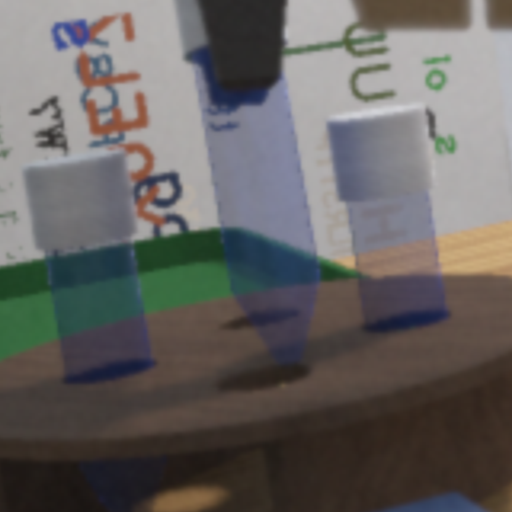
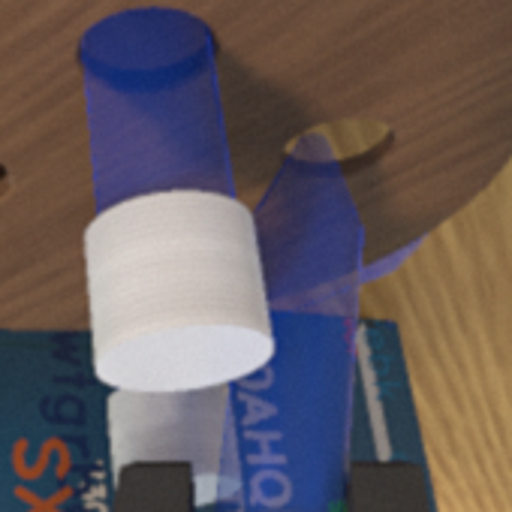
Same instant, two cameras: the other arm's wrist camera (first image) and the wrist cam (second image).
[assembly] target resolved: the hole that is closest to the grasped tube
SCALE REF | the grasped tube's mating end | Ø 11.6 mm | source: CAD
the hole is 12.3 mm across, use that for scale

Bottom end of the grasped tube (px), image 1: [289, 363]
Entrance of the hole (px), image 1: [262, 377]
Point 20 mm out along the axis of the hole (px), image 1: [238, 222]
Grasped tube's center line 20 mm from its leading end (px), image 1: [263, 211]
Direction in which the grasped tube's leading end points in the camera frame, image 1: [0.19, 0.97, -0.14]
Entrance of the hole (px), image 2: [339, 151]
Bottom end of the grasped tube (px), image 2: [313, 140]
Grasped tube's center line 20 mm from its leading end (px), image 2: [297, 315]
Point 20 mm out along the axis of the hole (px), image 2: [374, 320]
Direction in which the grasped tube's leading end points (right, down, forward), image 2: [0.10, -0.88, 0.47]
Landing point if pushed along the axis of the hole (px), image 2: [313, 136]
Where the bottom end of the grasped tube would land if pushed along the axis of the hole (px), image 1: [290, 367]
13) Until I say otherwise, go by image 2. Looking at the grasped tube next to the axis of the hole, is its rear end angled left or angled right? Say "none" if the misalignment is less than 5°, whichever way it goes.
Left
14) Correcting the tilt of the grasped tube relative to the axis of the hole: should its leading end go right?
No
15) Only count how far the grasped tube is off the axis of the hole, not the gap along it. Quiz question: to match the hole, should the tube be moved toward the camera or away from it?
Away from it
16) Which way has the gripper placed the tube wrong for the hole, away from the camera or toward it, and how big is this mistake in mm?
Toward the camera, 4.3 mm.
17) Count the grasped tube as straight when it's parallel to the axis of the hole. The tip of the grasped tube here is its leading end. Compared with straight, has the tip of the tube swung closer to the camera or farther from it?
farther
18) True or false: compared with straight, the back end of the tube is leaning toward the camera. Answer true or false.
true
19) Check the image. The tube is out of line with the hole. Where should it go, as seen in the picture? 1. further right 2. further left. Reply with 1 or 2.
1
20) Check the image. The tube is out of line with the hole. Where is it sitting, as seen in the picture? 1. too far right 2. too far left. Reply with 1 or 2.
2
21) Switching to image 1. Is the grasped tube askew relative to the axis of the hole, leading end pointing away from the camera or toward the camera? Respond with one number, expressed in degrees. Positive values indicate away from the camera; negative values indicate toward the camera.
-14
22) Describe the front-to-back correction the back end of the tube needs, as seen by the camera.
Leaning toward the camera
